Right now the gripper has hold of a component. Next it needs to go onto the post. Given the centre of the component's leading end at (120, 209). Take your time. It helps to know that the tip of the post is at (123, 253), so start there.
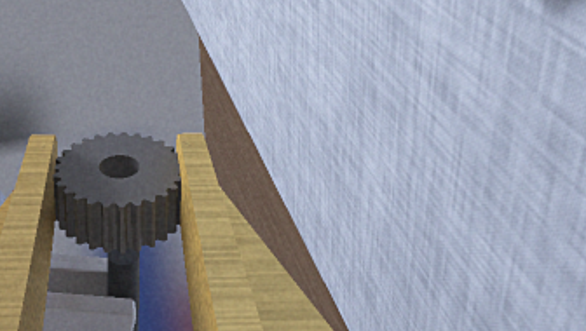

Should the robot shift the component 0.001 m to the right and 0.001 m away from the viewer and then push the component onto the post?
Yes. It's already straight, so go ahead.

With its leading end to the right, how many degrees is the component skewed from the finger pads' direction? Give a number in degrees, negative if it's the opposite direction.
+1
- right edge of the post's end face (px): (139, 253)
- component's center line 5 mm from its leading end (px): (119, 187)
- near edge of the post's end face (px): (123, 264)
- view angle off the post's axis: 50 degrees

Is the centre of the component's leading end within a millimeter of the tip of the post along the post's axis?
no
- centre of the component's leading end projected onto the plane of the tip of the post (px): (120, 257)
